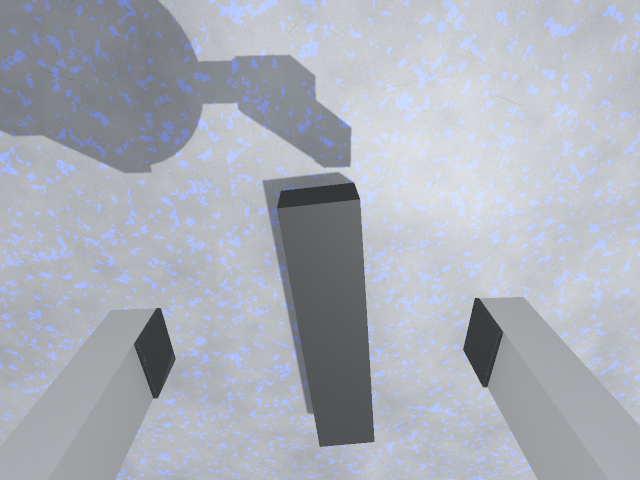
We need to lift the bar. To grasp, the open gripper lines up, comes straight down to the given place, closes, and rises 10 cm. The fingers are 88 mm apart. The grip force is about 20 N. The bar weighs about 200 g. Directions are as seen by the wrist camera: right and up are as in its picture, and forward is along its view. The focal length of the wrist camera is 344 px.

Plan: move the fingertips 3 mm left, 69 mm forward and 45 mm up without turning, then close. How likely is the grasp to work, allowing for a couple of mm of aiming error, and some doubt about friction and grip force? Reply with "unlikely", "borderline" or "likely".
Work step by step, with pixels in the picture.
Open fingertips: [224, 204] and [402, 199]
Their height above the table: 29 mm
Way in: clear.
Between the pads: nothing. They close 2 mm short of it.
Answer: unlikely

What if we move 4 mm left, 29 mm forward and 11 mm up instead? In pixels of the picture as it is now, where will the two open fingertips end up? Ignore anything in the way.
[191, 282] and [424, 275]

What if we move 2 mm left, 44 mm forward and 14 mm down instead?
[209, 338] and [417, 331]

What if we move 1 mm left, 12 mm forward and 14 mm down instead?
[181, 366] and [448, 357]

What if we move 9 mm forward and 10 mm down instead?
[180, 358] and [456, 349]
